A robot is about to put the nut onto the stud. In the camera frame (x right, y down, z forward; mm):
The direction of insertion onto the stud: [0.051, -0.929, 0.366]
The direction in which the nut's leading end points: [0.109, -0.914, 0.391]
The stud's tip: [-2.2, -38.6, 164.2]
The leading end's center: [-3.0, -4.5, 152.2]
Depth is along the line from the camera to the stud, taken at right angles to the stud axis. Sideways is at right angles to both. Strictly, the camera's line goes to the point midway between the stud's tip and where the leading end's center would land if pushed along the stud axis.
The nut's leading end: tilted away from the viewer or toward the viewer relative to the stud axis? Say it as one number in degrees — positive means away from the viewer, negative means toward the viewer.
2
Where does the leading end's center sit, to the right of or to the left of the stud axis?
Right
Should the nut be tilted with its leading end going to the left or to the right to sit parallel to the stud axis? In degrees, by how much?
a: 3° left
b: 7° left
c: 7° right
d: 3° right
a
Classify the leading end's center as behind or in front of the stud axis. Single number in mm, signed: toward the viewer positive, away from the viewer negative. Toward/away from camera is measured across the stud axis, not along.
-1.3
